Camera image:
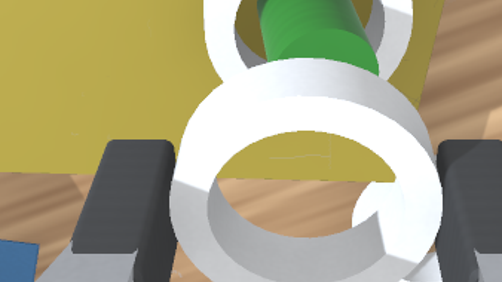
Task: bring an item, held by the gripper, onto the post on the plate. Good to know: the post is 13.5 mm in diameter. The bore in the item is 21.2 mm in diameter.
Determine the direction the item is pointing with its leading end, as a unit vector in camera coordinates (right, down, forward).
[0.00, -0.55, 0.84]
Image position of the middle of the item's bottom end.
[306, 168]
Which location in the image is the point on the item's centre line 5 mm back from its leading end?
[306, 194]
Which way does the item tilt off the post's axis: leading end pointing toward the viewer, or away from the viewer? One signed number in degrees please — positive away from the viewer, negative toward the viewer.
2
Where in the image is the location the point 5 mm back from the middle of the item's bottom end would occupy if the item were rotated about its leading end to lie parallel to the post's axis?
[312, 194]
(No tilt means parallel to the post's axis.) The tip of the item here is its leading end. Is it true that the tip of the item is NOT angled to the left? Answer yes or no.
yes
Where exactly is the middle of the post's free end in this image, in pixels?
[326, 77]
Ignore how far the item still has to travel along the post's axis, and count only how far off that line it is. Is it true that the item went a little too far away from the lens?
Yes
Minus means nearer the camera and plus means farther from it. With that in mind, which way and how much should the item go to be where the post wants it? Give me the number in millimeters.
-4.3 mm
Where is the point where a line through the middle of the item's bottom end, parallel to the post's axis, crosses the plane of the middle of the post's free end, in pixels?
[294, 117]
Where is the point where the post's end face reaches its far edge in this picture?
[337, 121]
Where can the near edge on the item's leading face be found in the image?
[274, 59]
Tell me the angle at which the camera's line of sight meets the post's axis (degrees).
31°
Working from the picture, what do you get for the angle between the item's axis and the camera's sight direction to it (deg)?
36°
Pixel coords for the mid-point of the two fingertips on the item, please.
[306, 182]
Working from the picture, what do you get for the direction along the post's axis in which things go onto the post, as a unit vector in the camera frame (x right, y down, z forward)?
[-0.14, -0.54, 0.83]
